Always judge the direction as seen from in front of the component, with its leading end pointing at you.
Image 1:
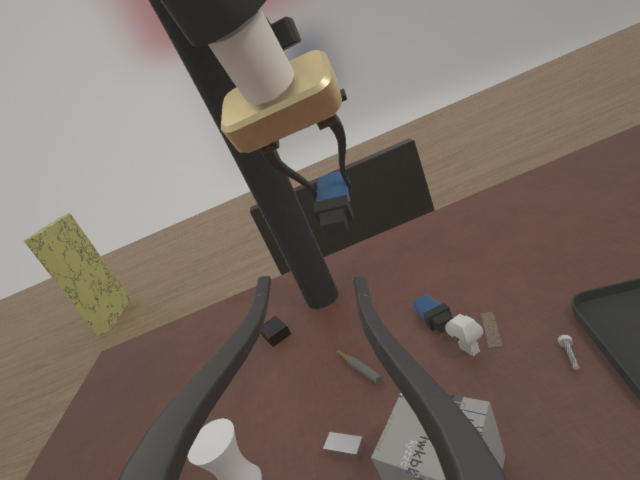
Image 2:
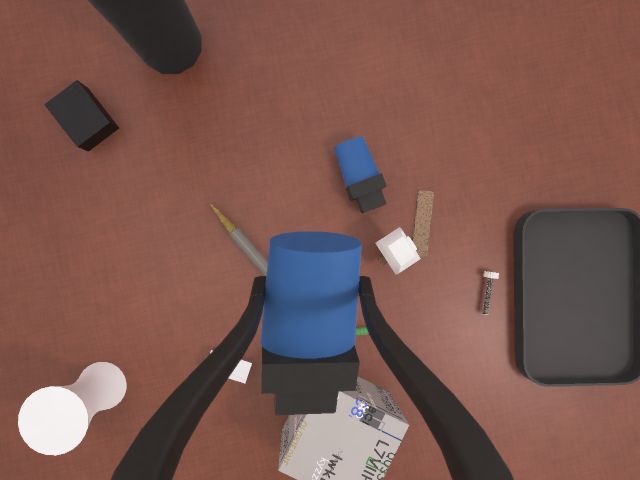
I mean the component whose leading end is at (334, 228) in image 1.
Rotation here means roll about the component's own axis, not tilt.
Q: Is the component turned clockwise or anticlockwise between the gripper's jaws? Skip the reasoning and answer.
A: Clockwise
